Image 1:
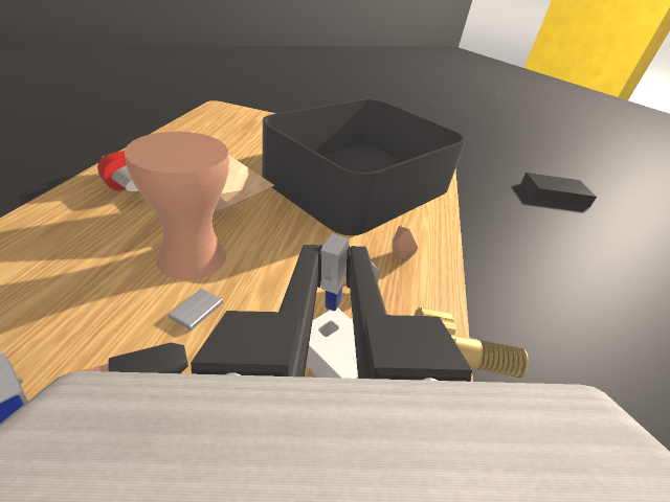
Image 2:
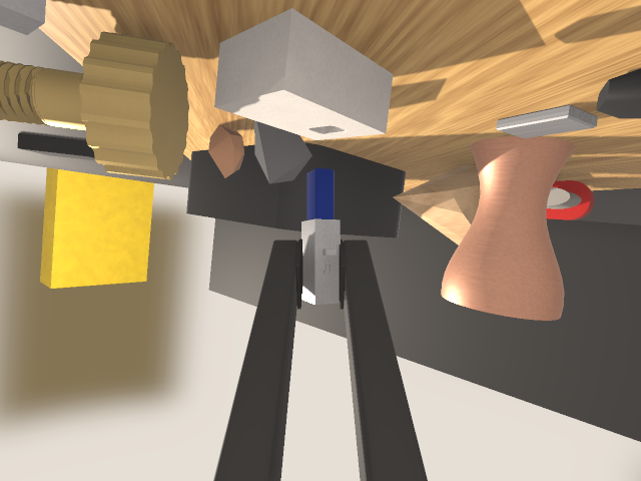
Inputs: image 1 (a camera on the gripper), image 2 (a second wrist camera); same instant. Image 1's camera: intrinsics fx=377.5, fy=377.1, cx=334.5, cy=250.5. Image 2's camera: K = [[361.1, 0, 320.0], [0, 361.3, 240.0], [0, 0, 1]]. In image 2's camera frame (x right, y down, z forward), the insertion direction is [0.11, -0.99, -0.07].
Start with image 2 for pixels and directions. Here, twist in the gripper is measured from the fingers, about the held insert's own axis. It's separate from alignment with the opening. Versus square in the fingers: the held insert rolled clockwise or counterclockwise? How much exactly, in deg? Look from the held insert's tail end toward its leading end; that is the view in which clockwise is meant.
22.6° clockwise

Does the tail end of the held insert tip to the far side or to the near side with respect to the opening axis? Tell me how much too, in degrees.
5.2° to the near side

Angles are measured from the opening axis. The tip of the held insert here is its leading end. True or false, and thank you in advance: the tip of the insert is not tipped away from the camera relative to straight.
False

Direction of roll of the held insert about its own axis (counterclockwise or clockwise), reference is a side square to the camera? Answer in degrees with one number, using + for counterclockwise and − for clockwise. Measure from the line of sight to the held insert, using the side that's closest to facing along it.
-22.5

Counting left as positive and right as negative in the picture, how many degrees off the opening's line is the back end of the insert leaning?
-6.3°

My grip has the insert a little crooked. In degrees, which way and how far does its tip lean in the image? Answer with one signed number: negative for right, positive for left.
6.3°

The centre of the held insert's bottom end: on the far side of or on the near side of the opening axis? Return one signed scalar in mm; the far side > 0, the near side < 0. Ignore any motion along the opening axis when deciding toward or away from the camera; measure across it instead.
7.4

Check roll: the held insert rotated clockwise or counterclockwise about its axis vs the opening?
Counterclockwise
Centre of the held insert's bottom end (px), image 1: [333, 303]
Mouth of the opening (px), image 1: [328, 328]
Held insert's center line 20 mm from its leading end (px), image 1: [334, 278]
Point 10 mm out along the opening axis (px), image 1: [330, 316]
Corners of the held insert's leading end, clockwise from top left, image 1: [331, 295], [342, 298], [335, 311], [324, 307]
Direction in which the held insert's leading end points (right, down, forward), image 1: [-0.02, 0.73, 0.69]
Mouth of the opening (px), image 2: [327, 130]
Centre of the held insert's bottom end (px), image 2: [320, 171]
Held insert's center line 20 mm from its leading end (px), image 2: [320, 231]
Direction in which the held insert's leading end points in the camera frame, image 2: [0.00, -1.00, 0.02]
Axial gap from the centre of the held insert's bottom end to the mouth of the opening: 12.0 mm
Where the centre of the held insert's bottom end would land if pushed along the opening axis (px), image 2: [324, 135]
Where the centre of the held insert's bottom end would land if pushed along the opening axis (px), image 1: [330, 318]

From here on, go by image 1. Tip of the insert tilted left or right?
Right
